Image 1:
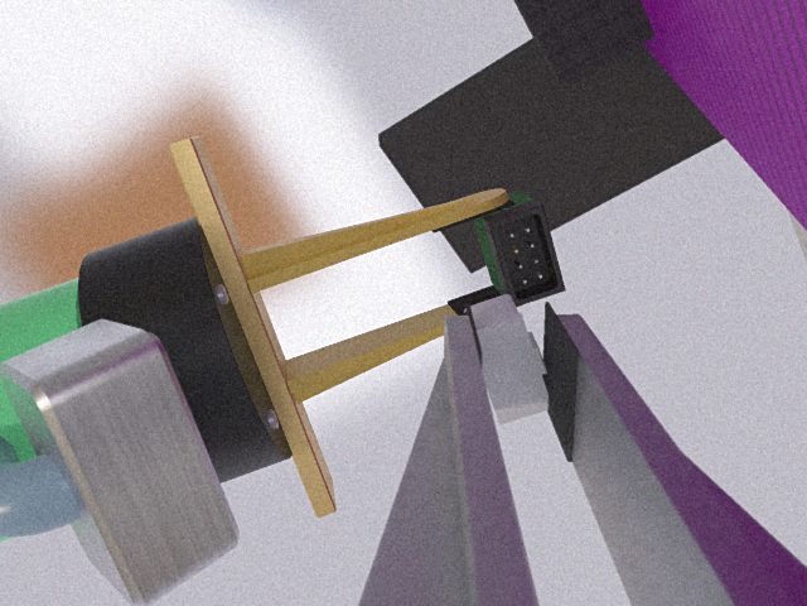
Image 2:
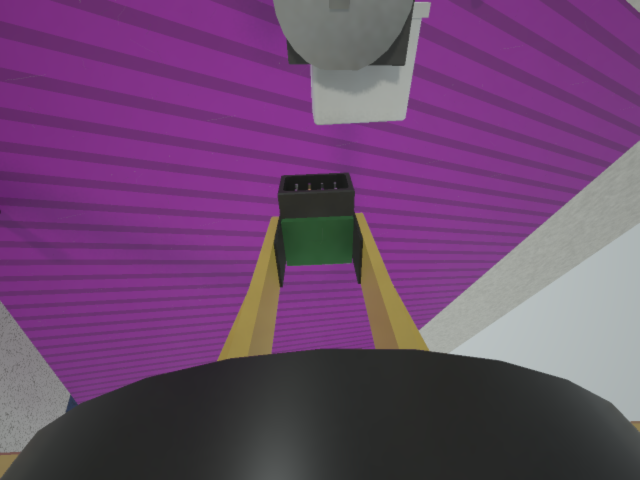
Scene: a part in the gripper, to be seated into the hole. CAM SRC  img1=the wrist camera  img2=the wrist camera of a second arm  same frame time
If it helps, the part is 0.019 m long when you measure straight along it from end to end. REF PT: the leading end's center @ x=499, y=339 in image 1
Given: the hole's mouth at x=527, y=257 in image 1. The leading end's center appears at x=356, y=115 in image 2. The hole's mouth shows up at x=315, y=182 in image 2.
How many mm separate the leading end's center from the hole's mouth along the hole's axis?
22.6 mm
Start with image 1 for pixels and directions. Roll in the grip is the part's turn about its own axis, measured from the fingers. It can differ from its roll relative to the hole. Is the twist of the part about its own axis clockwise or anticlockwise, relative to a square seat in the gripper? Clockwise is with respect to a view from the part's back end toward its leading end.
anticlockwise
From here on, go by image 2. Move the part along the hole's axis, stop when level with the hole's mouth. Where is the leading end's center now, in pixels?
x=353, y=203
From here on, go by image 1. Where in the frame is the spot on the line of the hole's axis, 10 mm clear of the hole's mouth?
x=537, y=266
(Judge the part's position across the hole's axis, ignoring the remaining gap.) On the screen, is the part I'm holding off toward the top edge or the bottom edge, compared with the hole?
bottom
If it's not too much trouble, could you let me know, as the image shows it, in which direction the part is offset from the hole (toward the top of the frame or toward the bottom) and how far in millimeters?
Toward the bottom of the frame, 14.1 mm
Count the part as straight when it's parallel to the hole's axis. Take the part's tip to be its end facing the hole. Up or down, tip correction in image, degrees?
Down 2°
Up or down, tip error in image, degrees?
Up 2°
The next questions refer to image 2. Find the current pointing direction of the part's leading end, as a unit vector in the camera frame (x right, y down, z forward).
[0.03, 0.75, 0.66]
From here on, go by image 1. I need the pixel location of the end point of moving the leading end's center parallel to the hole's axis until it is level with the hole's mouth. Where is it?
x=482, y=312
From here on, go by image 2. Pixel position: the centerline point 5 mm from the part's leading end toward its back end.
x=357, y=91
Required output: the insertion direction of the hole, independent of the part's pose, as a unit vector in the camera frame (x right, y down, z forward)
[0.03, 0.81, 0.58]
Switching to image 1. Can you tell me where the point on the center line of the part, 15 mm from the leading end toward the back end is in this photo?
x=508, y=363
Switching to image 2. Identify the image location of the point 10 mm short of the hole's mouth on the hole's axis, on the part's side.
x=314, y=150
